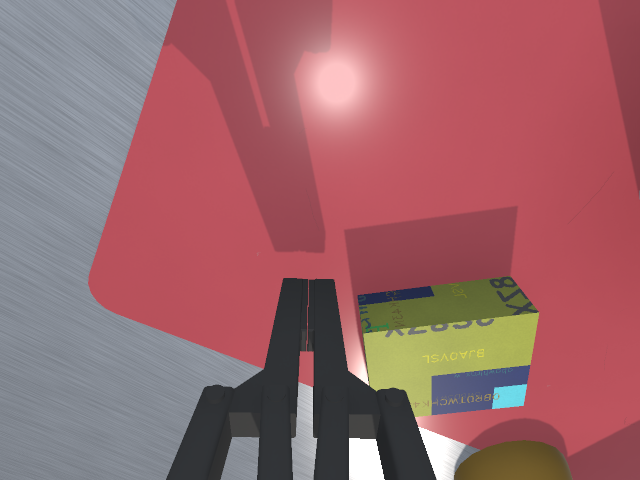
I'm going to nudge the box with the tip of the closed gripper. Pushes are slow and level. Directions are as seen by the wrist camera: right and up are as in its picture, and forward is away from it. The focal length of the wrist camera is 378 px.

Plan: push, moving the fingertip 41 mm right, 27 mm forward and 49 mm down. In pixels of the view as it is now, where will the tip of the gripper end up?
(399, 387)

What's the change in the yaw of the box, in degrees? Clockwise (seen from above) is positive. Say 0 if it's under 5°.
-37
